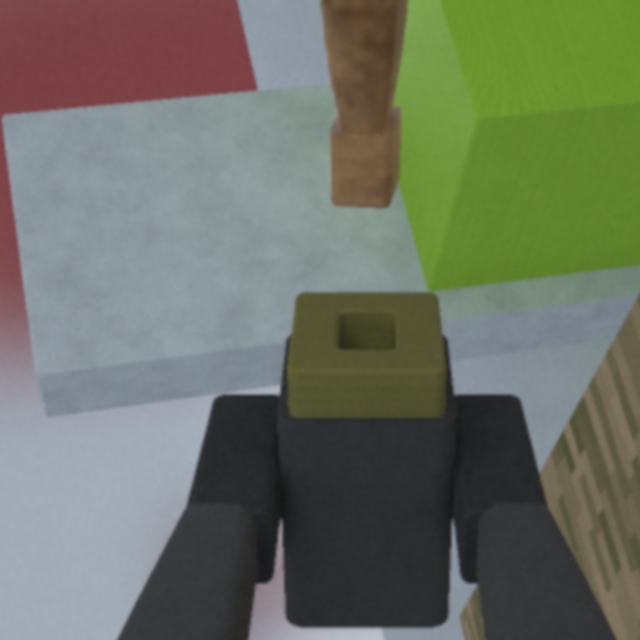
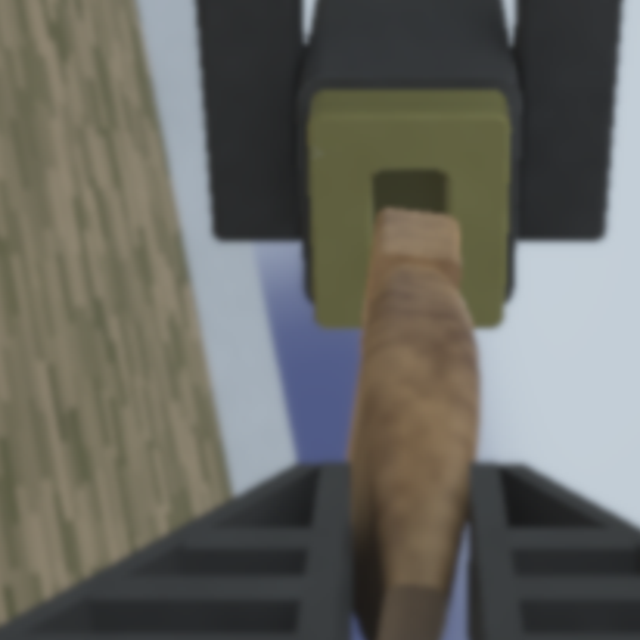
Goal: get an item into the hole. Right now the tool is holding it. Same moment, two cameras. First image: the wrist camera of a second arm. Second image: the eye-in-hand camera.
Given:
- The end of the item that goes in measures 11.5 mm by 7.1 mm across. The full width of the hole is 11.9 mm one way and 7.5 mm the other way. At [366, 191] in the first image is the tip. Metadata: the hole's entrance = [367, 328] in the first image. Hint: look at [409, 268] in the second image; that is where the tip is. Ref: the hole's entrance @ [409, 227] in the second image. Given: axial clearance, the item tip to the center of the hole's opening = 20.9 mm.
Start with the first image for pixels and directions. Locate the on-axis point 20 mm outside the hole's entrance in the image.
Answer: [367, 181]
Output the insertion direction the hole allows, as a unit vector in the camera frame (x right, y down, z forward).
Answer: [0.00, 0.86, 0.51]
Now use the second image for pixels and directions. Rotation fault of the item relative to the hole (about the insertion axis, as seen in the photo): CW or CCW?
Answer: CW
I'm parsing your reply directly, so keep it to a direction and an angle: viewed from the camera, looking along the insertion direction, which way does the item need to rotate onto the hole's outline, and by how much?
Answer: counterclockwise 7.8°
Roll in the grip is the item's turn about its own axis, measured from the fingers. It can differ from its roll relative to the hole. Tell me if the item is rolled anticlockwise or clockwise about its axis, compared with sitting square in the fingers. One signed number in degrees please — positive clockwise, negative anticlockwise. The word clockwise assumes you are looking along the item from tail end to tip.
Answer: 7.8
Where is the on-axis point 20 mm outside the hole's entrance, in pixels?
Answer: [409, 326]
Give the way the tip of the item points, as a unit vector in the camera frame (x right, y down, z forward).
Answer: [0.00, -0.44, 0.90]
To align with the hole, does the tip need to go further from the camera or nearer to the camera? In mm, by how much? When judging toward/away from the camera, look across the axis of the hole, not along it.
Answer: further, 6.3 mm
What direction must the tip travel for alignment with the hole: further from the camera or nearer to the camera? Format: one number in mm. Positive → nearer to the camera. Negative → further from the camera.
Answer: -6.3
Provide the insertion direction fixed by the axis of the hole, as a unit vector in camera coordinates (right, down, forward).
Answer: [0.00, -0.44, 0.90]
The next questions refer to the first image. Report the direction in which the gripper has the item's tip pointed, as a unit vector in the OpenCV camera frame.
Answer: [0.00, 0.86, 0.51]
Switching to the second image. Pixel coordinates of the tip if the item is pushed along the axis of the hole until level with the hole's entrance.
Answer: [409, 169]
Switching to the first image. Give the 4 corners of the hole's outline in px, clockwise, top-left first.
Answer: [339, 309], [394, 309], [396, 348], [337, 348]
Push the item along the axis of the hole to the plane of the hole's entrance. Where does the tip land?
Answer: [366, 349]
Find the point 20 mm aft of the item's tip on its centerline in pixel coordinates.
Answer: [366, 18]
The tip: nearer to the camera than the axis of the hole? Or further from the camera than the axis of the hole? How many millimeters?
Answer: nearer, 6.3 mm
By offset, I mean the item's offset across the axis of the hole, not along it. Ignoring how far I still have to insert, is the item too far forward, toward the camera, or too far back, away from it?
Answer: It's too far forward.
